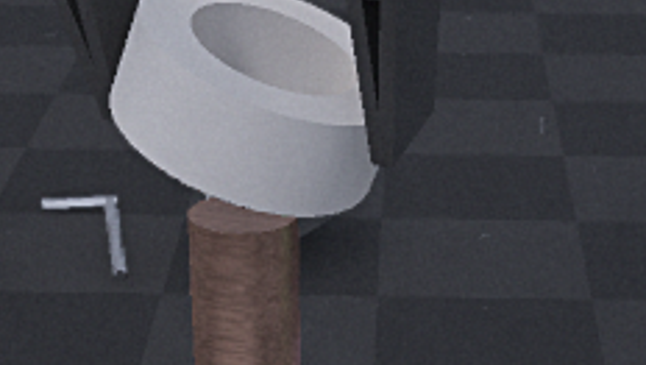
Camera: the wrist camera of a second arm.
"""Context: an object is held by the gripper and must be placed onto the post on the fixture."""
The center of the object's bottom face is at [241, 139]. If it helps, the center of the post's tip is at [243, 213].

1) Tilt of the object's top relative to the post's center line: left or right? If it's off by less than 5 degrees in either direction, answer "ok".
Right
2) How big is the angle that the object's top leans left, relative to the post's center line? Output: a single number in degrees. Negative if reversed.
-19
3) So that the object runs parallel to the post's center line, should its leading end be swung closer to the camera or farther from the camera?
Closer
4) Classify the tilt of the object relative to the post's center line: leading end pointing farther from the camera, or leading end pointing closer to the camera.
Farther
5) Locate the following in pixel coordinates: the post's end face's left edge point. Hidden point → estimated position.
[187, 214]
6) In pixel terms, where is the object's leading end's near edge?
[236, 206]
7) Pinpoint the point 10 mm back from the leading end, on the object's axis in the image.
[266, 72]
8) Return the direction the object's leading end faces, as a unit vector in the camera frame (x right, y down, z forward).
[-0.36, 0.76, 0.53]
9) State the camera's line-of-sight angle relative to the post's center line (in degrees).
69 degrees
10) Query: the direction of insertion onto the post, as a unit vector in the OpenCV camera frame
[-0.02, 0.89, 0.46]
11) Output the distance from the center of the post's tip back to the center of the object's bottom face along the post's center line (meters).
0.0099 m
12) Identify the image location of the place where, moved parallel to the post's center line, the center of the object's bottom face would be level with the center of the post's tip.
[244, 212]
